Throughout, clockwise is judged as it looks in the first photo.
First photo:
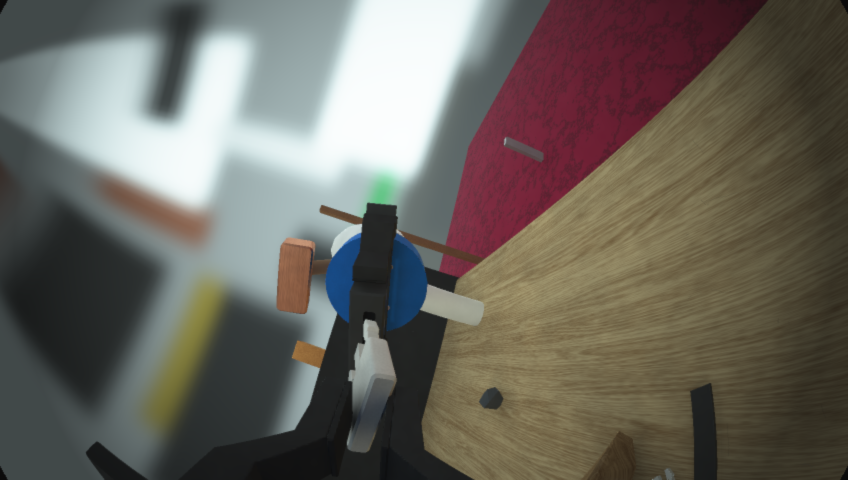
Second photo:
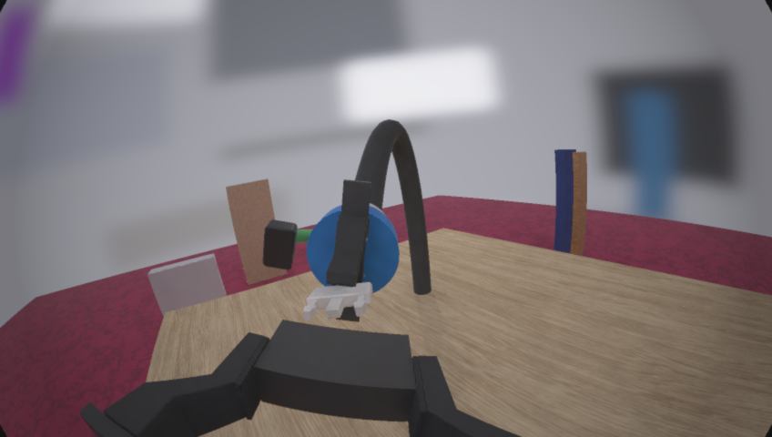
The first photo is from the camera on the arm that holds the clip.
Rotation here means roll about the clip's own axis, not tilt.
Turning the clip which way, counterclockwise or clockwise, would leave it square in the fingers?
counterclockwise
